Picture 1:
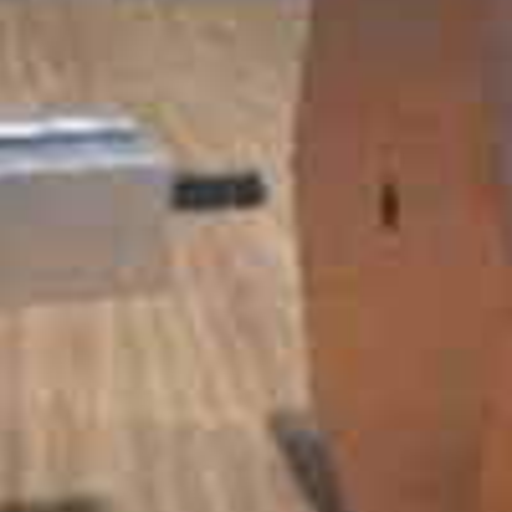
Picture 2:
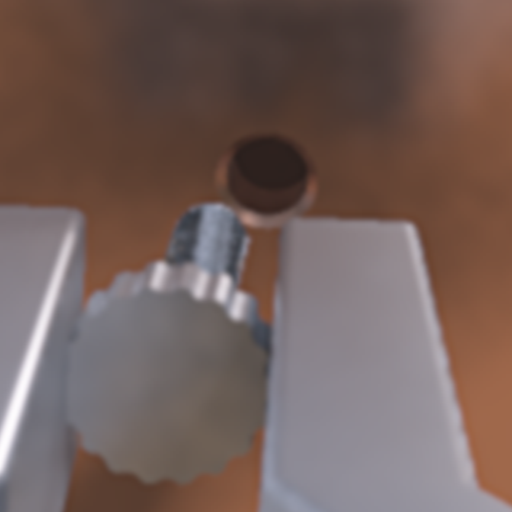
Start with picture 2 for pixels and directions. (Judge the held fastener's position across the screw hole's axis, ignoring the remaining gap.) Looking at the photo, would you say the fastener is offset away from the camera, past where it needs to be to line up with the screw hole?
No
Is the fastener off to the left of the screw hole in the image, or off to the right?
It's off to the left.
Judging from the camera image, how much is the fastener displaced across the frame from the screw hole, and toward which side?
2.6 mm toward the left
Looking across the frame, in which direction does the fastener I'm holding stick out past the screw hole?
To the left.
